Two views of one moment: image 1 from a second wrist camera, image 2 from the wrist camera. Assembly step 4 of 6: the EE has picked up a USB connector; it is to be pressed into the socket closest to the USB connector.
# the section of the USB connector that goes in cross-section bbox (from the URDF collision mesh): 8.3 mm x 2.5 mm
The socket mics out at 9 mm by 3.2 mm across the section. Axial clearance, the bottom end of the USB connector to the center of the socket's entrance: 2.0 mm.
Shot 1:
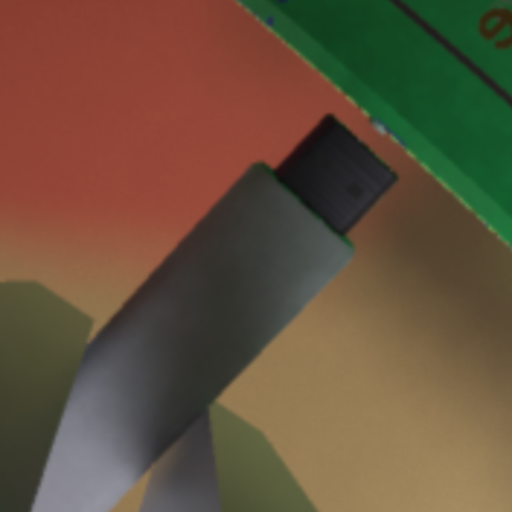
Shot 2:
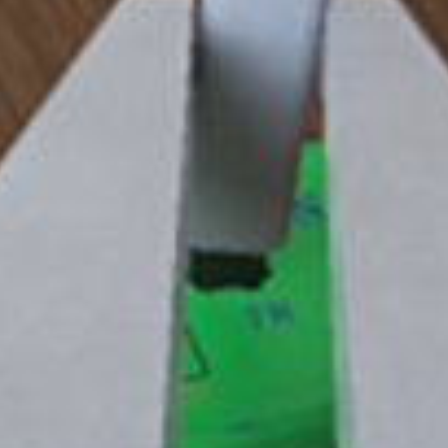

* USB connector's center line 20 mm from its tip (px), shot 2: [245, 136]
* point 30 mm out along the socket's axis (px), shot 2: [259, 60]
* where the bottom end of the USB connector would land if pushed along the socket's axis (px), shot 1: [381, 127]
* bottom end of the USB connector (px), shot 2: [224, 281]
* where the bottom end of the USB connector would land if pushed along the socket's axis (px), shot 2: [222, 294]
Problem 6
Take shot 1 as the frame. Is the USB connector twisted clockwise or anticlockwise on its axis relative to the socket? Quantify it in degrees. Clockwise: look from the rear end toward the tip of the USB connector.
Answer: 22° clockwise
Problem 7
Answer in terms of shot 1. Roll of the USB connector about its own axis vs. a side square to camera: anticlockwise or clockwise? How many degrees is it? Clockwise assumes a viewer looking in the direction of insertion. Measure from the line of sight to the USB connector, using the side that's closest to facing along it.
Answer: 9° clockwise
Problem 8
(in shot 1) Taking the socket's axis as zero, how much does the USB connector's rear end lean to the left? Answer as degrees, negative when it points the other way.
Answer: 1
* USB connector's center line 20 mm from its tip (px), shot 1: [205, 313]
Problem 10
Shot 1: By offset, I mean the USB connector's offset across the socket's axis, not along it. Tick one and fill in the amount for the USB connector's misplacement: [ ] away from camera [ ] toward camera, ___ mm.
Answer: Toward camera, 2.6 mm
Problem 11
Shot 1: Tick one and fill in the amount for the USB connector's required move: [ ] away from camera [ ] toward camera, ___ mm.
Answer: Away from camera, 2.6 mm
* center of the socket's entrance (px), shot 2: [231, 276]
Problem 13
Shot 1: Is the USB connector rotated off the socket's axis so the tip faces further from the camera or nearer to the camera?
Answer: nearer
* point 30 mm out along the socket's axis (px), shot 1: [143, 369]
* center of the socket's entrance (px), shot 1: [369, 117]
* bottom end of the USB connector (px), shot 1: [365, 144]
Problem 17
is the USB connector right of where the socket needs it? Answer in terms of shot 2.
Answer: no
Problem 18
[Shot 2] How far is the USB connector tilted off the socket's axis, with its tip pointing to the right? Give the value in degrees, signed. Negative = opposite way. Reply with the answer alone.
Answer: -1
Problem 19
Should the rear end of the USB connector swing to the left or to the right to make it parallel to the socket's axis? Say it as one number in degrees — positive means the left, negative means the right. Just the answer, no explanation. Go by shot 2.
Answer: 1
